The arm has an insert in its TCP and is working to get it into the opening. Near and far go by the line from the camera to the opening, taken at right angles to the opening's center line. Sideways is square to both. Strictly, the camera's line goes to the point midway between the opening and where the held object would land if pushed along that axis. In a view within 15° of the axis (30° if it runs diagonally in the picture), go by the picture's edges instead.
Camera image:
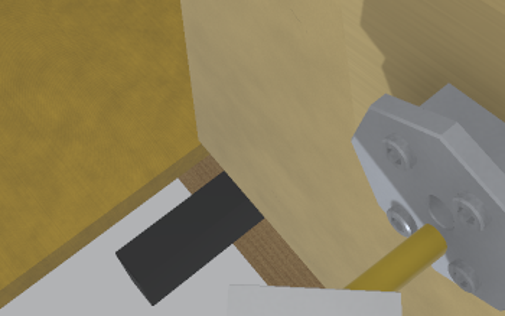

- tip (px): (434, 239)
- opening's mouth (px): (440, 212)
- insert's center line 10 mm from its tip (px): (386, 277)
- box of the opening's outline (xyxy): [427, 196, 452, 229]
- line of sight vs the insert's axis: 70 deg
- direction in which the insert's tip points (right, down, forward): [0.78, -0.55, 0.28]
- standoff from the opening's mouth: 2.5 mm
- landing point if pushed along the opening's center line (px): (446, 229)
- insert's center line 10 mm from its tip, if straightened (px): (388, 279)

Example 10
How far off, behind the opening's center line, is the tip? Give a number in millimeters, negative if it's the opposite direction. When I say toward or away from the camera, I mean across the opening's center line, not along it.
2.7

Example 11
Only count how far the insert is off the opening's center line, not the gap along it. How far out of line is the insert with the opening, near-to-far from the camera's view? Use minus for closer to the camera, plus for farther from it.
+2.7 mm

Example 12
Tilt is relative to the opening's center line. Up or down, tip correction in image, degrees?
Up 3°

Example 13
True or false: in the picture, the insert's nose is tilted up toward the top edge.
False
